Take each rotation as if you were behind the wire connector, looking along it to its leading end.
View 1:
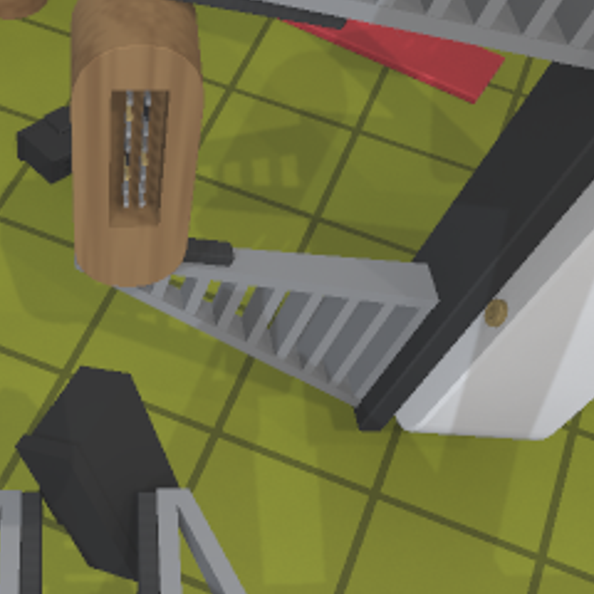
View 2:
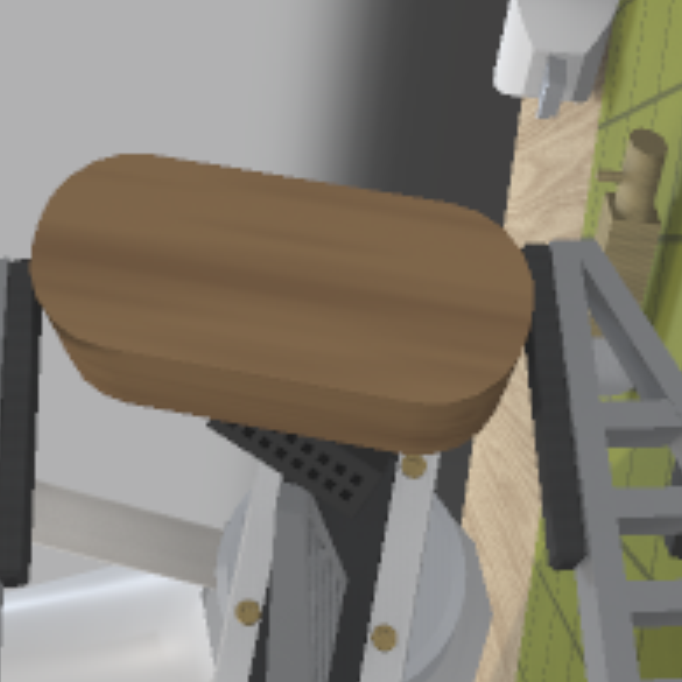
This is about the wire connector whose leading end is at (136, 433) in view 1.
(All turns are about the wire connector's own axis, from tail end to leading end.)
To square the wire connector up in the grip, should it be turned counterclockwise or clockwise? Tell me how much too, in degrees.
clockwise, 24°

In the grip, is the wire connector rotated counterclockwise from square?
yes
